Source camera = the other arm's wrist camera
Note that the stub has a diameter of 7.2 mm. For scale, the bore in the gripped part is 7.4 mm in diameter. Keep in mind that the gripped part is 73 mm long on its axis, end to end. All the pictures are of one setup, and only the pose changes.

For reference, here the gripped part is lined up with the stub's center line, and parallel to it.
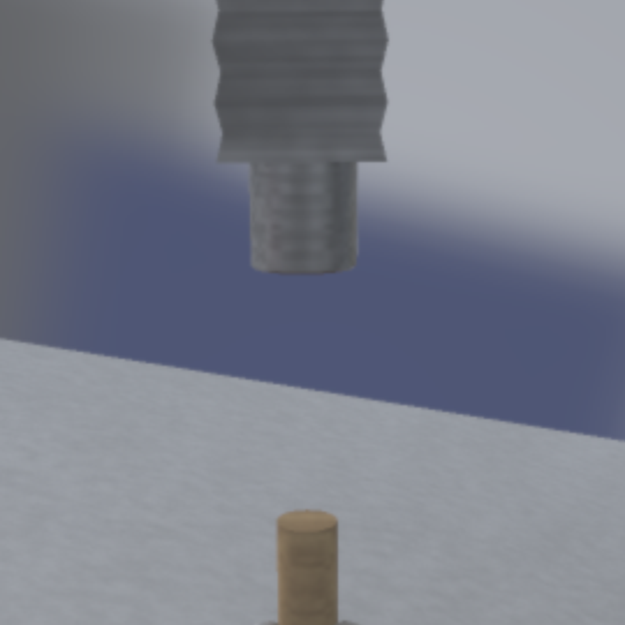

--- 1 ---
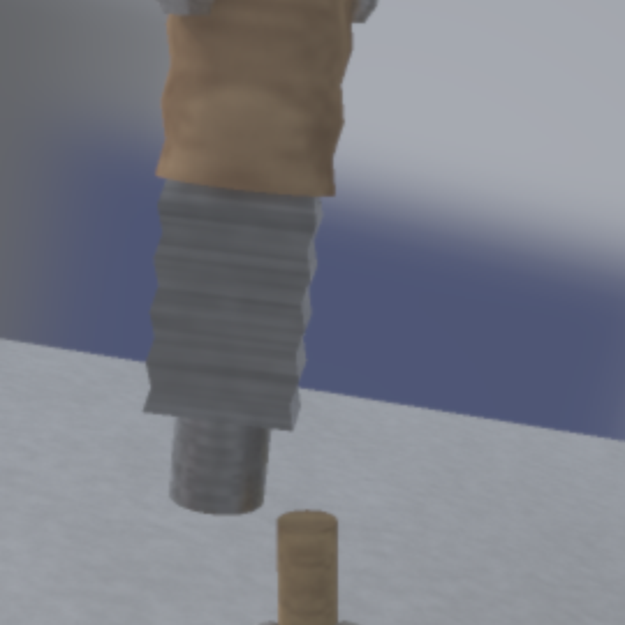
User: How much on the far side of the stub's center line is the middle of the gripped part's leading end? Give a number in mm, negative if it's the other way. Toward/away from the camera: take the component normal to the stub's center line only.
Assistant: 5.7
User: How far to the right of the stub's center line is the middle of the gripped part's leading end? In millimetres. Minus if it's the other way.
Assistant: -10.8
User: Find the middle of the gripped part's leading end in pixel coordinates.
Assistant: [216, 499]
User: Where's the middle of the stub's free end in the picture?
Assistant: [306, 520]
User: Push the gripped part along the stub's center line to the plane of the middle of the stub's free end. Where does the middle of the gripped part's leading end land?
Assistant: [216, 506]
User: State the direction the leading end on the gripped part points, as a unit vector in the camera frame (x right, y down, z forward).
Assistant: [-0.11, 0.95, 0.29]

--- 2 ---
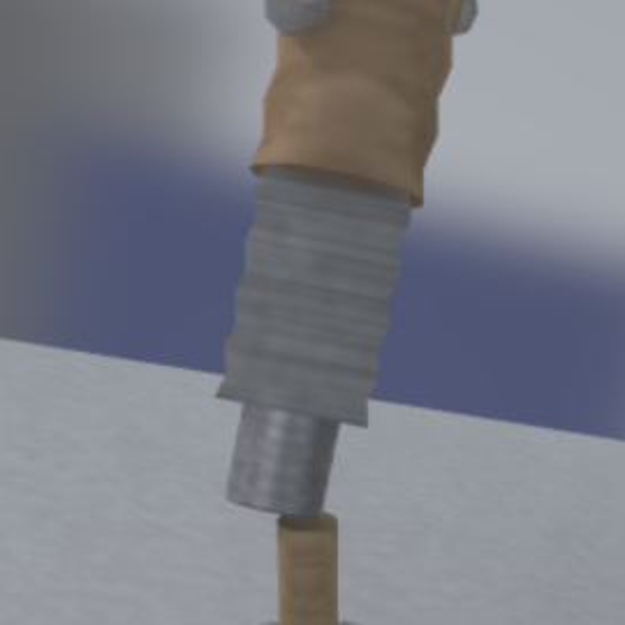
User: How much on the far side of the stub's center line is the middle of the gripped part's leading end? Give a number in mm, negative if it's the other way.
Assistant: -0.6
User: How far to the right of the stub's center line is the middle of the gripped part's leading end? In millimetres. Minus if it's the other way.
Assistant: -3.9
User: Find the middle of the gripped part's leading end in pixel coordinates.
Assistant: [272, 507]
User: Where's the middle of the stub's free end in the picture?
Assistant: [306, 520]
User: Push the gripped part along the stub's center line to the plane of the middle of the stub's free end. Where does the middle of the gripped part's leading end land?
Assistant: [273, 522]
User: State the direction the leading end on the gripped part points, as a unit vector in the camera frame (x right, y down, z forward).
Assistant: [-0.20, 0.98, 0.07]

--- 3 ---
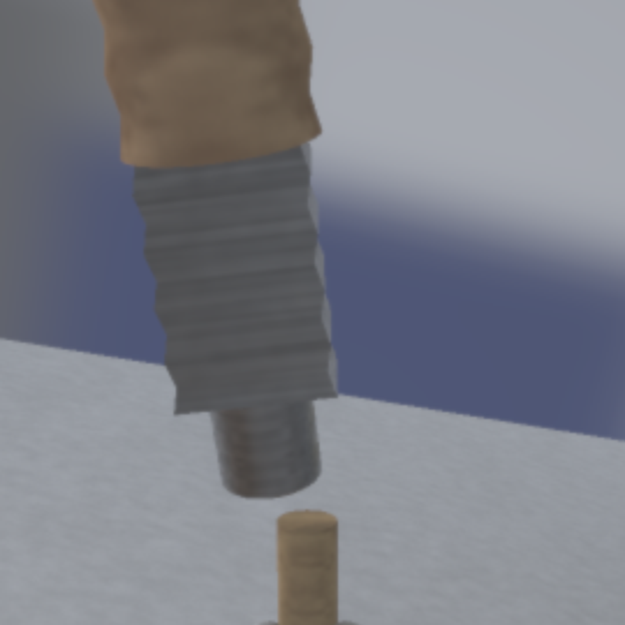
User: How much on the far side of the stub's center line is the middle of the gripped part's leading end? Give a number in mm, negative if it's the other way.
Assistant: -2.1
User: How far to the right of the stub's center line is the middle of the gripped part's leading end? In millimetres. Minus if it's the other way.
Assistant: -3.9
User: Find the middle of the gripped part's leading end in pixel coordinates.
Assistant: [272, 476]
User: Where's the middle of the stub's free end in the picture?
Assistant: [306, 520]
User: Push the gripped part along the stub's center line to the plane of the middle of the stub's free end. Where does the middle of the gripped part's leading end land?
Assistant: [273, 527]
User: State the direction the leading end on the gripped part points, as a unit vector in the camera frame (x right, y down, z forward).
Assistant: [0.12, 0.89, 0.44]

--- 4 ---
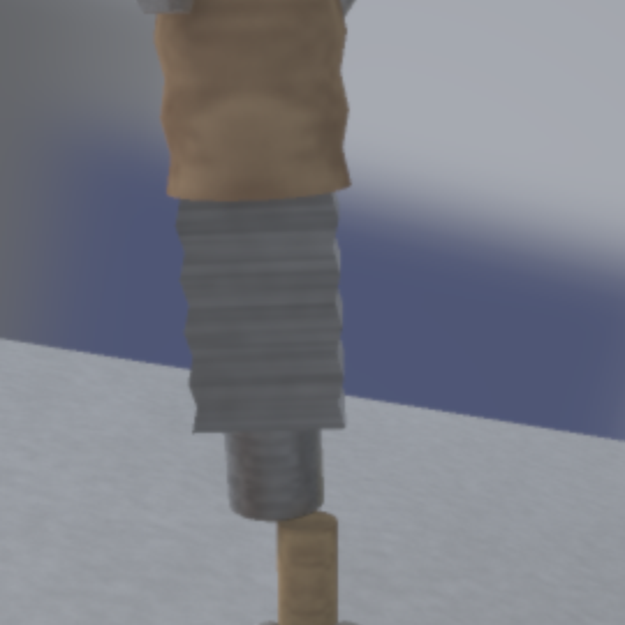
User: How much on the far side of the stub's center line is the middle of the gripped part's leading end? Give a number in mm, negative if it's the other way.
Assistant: 4.7
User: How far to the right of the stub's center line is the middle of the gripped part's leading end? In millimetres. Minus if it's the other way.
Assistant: -3.6
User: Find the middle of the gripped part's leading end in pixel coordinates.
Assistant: [276, 503]
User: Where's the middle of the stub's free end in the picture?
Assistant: [306, 520]
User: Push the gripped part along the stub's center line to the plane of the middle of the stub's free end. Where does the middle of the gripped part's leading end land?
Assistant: [276, 507]
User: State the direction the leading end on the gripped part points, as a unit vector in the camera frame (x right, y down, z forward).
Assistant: [0.04, 0.93, 0.35]
